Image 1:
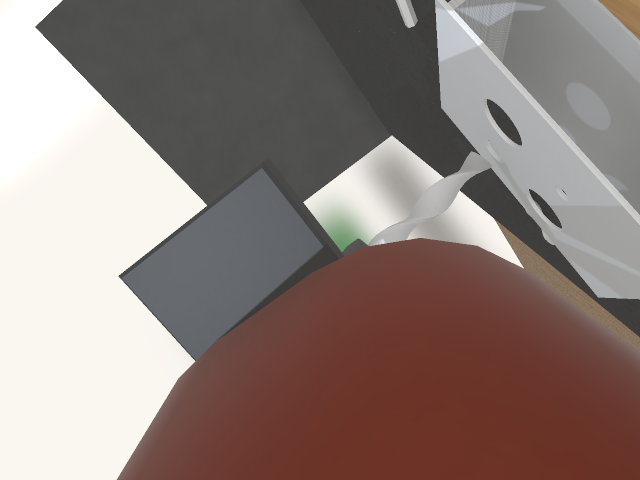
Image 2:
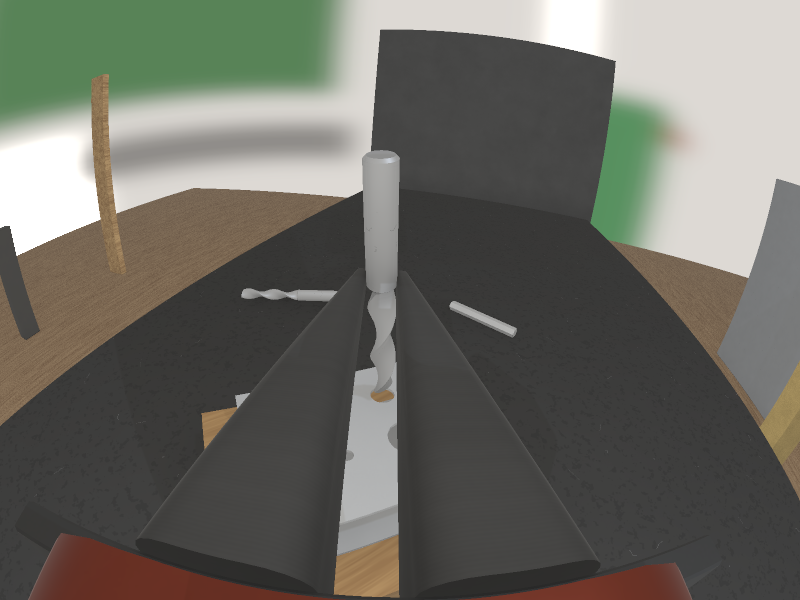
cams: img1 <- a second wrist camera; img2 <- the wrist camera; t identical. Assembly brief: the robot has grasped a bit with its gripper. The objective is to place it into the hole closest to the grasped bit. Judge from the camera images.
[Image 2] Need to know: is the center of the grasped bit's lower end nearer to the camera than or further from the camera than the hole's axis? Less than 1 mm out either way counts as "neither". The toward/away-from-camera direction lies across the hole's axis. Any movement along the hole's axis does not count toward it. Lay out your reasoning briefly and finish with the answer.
Image 2: leading end at [383, 385], hole at [382, 394]
Image 1: leading end at [481, 159], hole at [493, 150]
Let g be the gap along the axis, d the offset away from image 2's camera, and s the offset to the right in image 2
s ≈ 0.2 mm
In image 2 it looks 4.2 mm out along the axis: 0.75 g + 0.67 d = 4.2
In image 1 it looks 5.5 mm out along the axis: 0.97 g + 0.23 d - 0.07 s = 5.5
Solving: g = 5.7 mm, d = -0.1 mm
So: neither

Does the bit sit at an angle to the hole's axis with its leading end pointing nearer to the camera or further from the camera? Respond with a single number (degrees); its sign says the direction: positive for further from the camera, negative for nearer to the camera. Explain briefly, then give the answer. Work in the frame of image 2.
If it were straight, the bit would be seen about 50° from end-on
It's seen about 37° from end-on
Its rear end leans 50 - 37 = 13° nearer to the camera, so its leading end points further from the camera
So: 13

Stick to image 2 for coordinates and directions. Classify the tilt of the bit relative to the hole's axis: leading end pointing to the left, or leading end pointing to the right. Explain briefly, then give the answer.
Leading end at [383, 385]
50 mm back along its center line: [382, 306]
If it were straight, that would be at [390, 291]
The difference has a component of 6.9 px to the left
At about 2.54 px/mm, that's 6.9 / 2.54 = 2.7 mm
Its rear end leans asin(2.7 / 50) = 3° that way, so its leading end points to the right
So: Right
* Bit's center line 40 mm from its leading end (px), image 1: [406, 227]
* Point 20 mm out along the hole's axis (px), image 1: [450, 181]
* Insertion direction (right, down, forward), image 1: [0.80, -0.58, -0.17]
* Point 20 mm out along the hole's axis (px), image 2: [384, 361]
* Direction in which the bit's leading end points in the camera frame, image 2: [-0.02, 0.77, 0.64]
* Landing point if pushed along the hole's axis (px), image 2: [382, 394]
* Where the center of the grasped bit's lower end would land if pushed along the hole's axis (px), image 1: [493, 150]
